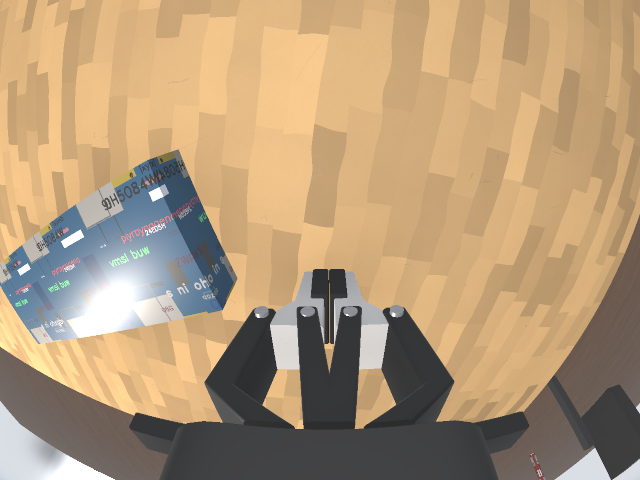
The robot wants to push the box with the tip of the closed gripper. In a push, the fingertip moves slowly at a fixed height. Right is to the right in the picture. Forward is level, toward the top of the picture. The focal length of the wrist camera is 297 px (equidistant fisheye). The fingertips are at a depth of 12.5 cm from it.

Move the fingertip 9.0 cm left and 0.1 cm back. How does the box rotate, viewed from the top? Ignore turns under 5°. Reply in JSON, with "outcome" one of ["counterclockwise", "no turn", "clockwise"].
{"outcome": "no turn"}

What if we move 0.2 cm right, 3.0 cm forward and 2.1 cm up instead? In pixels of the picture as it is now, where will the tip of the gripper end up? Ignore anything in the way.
[336, 253]

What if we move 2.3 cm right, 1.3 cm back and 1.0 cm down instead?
[375, 302]
